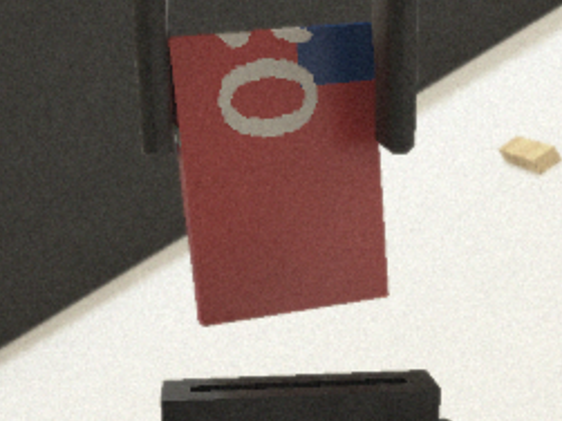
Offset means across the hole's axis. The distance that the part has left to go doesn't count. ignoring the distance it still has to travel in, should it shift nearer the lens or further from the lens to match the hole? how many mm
nearer the lens, 11.6 mm

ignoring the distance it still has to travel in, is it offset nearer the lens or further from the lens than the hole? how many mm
further from the lens, 11.6 mm

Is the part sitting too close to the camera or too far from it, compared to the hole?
Too far

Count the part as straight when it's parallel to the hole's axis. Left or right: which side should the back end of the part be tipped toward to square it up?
Right

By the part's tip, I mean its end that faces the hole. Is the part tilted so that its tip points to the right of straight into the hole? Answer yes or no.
yes
